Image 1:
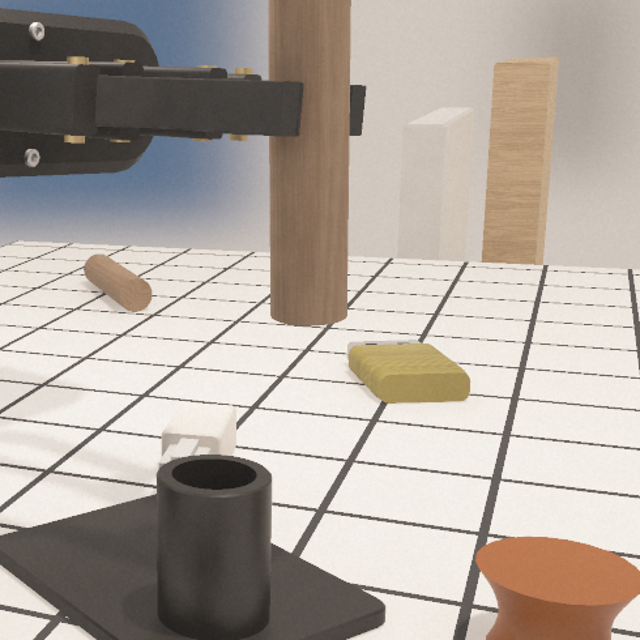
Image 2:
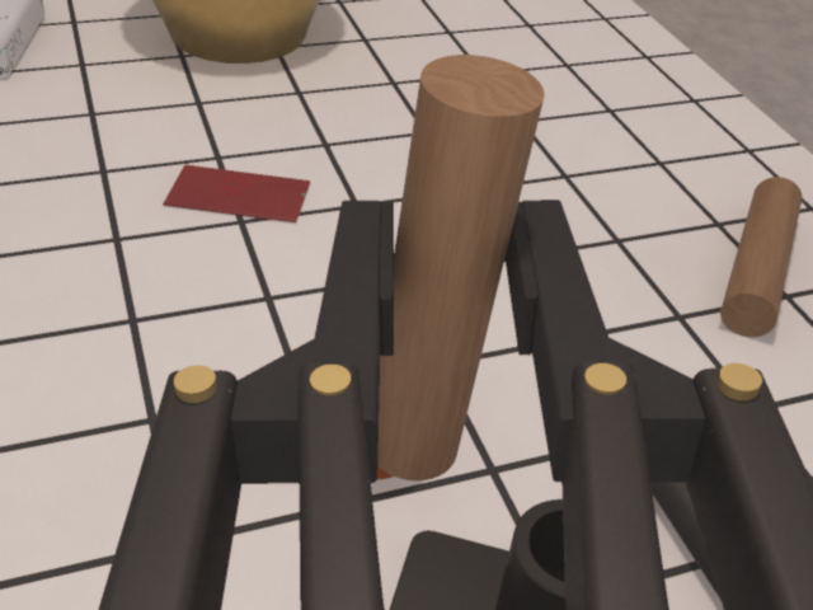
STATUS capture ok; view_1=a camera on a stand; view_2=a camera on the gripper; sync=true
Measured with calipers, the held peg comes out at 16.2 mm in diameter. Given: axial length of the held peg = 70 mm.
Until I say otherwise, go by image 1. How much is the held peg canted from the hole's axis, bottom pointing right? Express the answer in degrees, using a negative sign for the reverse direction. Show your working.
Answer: Bottom at (308, 315)
50 mm back along its center line: (309, 81)
If it were straight, that would be at (314, 80)
The difference has a component of 6.2 px left
At about 5.0 px/mm, that's 6.2 / 5.0 = 1.2 mm
Its top leans asin(1.2 / 50) = 1° that way, so its bottom points right
Answer: +1

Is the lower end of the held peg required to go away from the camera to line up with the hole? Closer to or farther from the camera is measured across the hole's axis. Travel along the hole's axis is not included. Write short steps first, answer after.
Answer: Image 1: bottom at (308, 315), hole at (213, 473)
Image 2: bottom at (412, 444), hole at (572, 545)
Let g be the gap along the axis, d the offset away from image 1's camera, and s the offset to the right in image 1
s ≈ 19.0 mm
In image 1 it looks 34.8 mm out along the axis: 0.93 g + 0.36 d - 0.02 s = 34.8
In image 2 it looks 7.2 mm out along the axis: 0.61 g - 0.65 d + 0.46 s = 7.2
Solving: g = 27.1 mm, d = 27.8 mm
Answer: No

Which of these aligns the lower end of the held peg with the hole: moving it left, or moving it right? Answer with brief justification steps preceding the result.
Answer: Bottom at (308, 315), hole at (213, 473)
Gap along the axis ≈ 27.0 mm
Pushed straight in, it lands at (305, 432)
Its miss has a component of 90.7 px right
Scale that way ≈ 4.78 px/mm
Offset = 90.7 / 4.78 = 19.0 mm
Answer: Left

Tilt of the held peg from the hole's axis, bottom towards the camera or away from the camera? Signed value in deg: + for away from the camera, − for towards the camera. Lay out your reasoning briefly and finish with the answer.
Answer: If it were straight, the held peg would be seen about 77° from end-on
It's seen about 74° from end-on
Its top leans 77 - 74 = 3° towards the camera, so its bottom points away from the camera
Answer: +3
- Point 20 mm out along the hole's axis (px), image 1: (214, 379)
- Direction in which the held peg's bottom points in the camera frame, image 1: [0.07, 0.96, 0.28]
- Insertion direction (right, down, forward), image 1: [0.03, 0.97, 0.24]
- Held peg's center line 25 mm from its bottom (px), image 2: (432, 340)
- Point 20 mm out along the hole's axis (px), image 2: (592, 480)
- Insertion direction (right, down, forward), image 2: [-0.07, 0.75, 0.65]
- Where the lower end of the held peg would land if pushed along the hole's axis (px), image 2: (401, 536)

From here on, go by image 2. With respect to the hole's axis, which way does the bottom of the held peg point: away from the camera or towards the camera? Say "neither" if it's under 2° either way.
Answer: neither

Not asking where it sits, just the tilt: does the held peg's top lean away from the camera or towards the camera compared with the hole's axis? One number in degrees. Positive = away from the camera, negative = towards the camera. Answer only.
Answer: +1
